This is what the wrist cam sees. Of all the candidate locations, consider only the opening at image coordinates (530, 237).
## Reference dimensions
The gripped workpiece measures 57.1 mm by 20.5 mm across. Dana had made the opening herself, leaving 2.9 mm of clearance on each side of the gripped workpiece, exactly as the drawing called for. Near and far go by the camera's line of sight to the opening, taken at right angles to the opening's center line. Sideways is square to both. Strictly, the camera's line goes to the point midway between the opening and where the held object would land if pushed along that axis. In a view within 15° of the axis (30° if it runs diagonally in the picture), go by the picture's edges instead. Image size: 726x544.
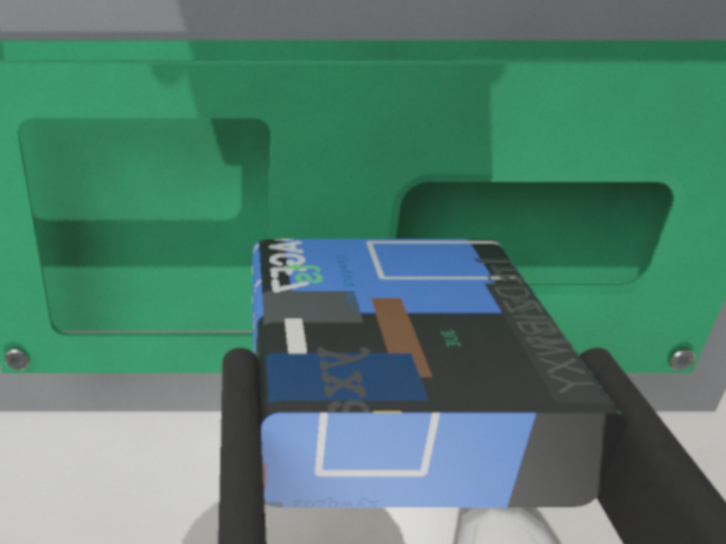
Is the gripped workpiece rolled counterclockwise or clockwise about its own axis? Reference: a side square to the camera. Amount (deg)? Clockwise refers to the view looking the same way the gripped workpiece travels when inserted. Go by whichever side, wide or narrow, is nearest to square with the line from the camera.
Clockwise, 23°
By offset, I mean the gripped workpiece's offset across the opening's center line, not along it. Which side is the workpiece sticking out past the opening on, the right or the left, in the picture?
left
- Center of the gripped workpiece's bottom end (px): (373, 279)
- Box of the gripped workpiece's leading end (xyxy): [251, 239, 503, 316]
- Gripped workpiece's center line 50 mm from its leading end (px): (417, 409)
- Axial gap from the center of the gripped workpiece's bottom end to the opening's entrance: 0.0053 m
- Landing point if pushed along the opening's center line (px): (369, 269)
